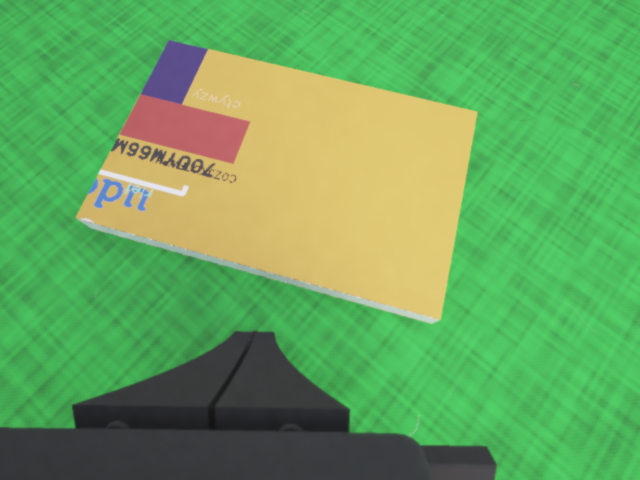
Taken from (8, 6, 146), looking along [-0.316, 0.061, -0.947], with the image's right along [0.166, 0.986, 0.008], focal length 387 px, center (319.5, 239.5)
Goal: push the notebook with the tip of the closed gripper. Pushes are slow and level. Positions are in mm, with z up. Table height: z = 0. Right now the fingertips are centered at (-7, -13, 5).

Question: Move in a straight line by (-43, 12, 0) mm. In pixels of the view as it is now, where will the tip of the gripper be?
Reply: (274, 220)

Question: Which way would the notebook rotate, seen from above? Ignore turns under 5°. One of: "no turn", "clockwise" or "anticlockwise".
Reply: no turn
